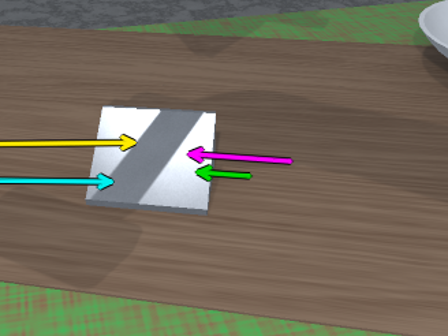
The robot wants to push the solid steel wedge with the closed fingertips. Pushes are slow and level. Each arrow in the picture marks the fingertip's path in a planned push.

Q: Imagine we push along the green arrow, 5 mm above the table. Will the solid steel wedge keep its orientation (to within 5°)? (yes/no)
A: yes
